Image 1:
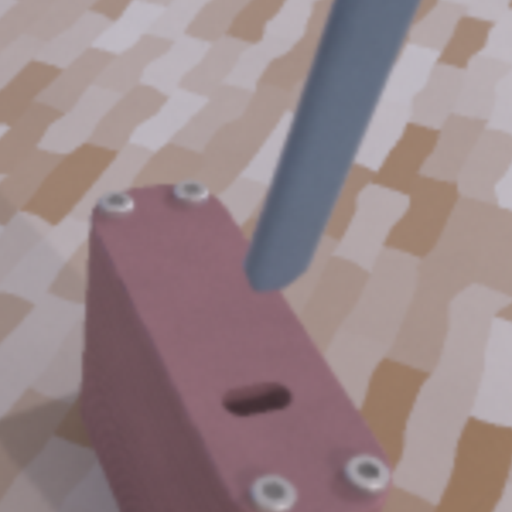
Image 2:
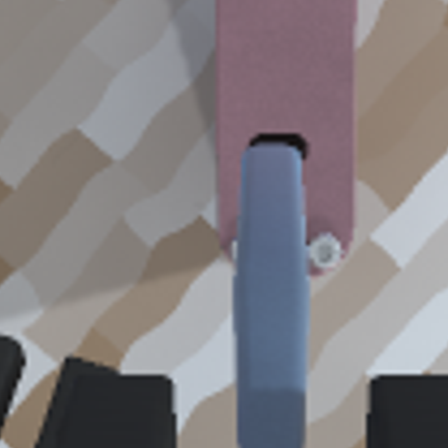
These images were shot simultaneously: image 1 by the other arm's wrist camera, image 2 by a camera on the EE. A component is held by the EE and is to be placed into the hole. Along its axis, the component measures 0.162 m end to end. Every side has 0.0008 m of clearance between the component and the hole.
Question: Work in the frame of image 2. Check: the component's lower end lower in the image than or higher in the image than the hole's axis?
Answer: Higher

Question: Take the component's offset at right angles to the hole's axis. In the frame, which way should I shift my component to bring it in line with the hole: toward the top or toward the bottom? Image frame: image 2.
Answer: bottom

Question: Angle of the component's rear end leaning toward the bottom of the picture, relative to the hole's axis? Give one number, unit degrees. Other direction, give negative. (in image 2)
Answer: +12

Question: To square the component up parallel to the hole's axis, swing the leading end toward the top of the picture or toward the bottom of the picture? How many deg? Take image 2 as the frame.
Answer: Down, 12°

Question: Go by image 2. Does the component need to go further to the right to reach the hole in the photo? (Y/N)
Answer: Y

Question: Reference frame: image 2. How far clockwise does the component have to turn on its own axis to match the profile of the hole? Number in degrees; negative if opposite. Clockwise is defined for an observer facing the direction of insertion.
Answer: 0
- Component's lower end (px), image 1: (269, 283)
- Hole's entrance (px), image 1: (256, 398)
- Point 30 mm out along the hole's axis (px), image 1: (291, 239)
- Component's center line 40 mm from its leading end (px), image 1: (358, 49)
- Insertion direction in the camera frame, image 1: [-0.03, 0.69, 0.72]
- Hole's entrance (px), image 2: (278, 149)
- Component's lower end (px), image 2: (271, 151)
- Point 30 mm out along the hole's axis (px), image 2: (277, 165)
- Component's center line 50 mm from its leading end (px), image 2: (271, 259)
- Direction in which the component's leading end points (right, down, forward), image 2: [0.00, -0.34, 0.94]
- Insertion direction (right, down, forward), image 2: [0.01, -0.15, 0.99]
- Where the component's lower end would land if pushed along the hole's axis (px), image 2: (272, 141)
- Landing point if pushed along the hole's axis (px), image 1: (246, 393)

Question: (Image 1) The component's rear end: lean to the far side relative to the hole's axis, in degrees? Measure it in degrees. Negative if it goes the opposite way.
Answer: -10

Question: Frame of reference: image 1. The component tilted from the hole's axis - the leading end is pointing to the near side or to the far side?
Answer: Far side

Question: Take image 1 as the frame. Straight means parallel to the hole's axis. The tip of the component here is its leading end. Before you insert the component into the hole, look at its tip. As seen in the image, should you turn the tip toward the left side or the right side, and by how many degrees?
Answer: The right side, 6 degrees

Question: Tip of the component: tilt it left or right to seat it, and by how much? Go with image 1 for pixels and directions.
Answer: Right by 6°
